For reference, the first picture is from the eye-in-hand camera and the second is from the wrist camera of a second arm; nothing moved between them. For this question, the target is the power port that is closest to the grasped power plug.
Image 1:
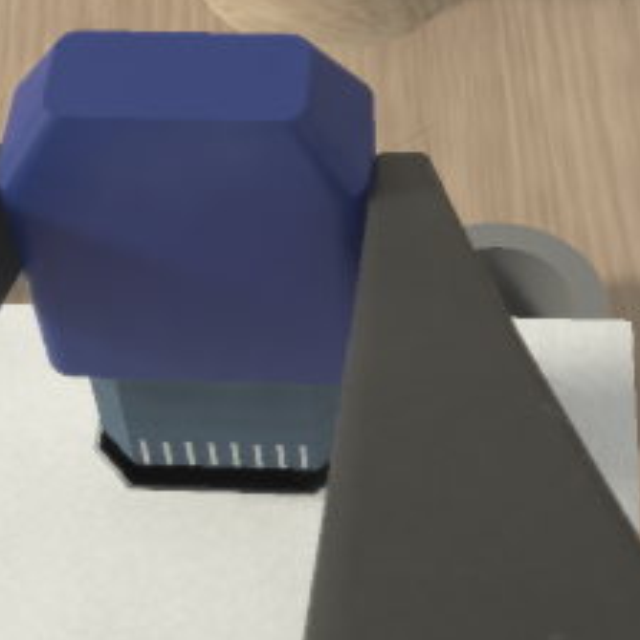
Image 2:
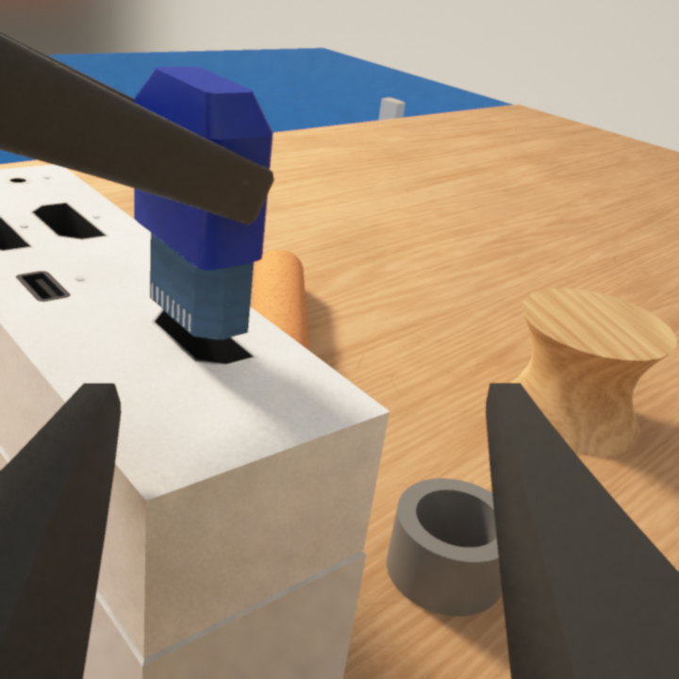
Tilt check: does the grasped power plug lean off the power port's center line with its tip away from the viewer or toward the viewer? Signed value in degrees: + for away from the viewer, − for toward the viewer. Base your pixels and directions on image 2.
0
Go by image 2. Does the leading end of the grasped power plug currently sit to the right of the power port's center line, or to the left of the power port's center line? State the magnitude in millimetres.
Left, 1 mm
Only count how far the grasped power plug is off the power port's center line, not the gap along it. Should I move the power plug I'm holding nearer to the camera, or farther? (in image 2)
I should move it farther.
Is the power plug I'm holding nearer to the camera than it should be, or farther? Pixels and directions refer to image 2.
It's nearer than it should be.
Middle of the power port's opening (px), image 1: (227, 442)
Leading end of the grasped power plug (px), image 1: (231, 424)
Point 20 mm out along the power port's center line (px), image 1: (206, 312)
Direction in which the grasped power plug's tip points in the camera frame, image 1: [0.02, 0.59, 0.81]
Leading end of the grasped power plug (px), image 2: (192, 311)
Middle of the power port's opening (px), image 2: (198, 334)
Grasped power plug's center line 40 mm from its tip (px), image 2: (202, 102)
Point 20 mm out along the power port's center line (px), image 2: (202, 241)
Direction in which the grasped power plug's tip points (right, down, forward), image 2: [-0.13, 0.87, 0.47]
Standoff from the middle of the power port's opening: 6 mm
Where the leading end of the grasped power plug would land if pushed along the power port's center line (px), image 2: (191, 339)
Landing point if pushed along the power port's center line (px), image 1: (237, 461)
